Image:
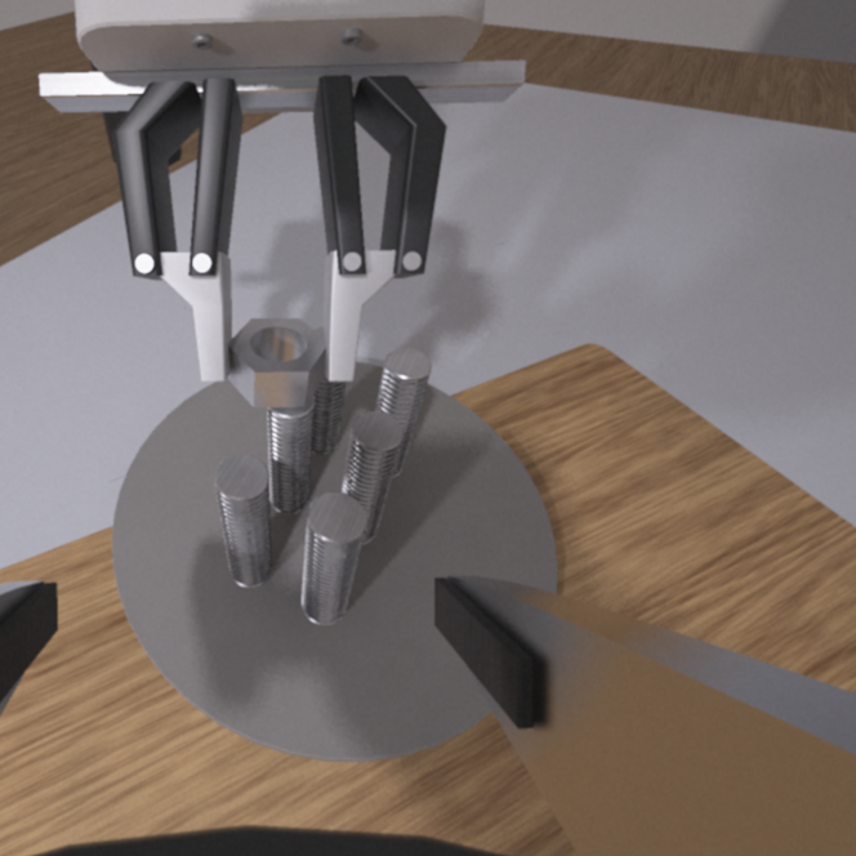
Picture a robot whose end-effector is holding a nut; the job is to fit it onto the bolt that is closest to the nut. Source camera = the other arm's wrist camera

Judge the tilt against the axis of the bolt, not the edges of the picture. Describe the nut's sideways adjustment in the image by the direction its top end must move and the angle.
Left, 3°

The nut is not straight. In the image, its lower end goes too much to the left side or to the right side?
left

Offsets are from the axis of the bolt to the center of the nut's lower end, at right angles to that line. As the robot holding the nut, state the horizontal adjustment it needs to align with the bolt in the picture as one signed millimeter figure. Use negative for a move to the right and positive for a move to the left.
-4.6 mm

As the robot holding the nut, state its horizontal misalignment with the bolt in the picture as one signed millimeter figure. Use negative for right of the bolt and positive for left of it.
+4.6 mm

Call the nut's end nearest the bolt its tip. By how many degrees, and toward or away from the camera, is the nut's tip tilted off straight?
4 degrees, toward the camera.
